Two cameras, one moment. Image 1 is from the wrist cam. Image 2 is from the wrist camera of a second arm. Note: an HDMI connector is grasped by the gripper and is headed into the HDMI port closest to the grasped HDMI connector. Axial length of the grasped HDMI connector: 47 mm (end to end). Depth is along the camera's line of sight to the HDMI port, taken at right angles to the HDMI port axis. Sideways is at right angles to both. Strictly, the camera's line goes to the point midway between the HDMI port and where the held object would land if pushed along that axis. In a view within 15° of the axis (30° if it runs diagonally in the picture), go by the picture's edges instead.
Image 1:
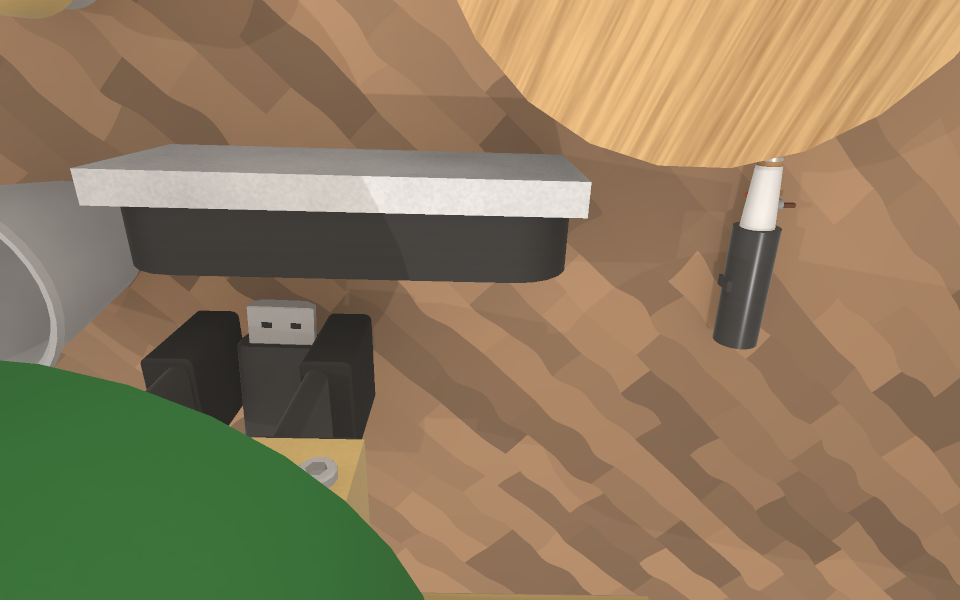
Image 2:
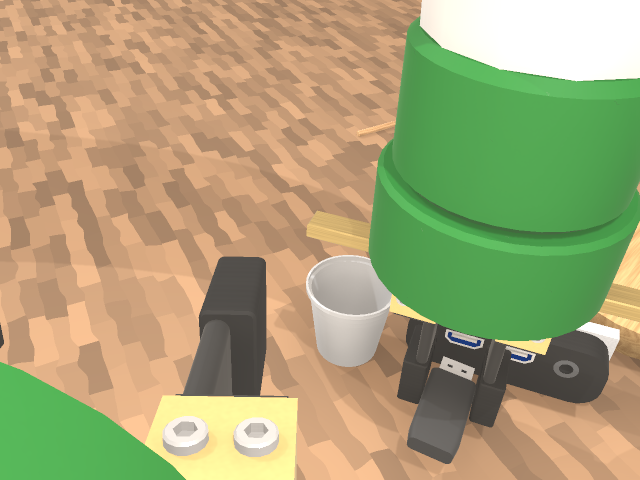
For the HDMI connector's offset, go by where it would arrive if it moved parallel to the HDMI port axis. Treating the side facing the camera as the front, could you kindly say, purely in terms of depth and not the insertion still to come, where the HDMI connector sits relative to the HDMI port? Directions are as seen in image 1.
Behind it

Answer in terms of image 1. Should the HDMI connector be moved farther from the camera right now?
No

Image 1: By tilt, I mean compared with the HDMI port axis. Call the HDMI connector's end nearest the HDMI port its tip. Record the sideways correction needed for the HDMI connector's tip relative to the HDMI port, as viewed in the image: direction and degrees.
Left, 3°

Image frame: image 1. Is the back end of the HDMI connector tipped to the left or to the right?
left

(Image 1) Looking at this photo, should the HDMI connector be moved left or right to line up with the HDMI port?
It should be moved left.
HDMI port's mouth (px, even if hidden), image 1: [268, 257]
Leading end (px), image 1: [282, 303]
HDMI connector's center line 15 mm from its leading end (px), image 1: [286, 363]
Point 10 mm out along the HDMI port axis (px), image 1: [274, 302]
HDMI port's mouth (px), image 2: [463, 340]
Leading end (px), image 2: [457, 365]
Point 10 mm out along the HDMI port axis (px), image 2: [459, 355]
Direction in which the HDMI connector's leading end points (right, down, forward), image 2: [0.40, -0.53, 0.75]
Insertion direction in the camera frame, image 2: [0.35, -0.55, 0.76]
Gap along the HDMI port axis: 12 mm
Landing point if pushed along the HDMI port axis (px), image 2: [462, 346]
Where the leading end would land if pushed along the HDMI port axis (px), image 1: [276, 251]

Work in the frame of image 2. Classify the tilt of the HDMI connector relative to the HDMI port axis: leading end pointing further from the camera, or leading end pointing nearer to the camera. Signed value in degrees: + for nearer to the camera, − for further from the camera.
-1
